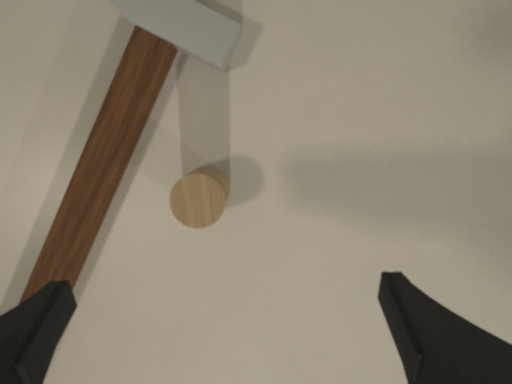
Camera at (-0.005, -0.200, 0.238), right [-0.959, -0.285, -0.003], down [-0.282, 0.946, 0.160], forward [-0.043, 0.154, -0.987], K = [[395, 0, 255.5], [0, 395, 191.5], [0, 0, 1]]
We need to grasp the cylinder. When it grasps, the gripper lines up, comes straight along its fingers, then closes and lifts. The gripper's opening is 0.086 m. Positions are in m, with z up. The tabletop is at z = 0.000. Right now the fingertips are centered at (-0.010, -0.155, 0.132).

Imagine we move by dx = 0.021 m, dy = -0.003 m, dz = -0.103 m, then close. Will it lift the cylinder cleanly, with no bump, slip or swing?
Yes.
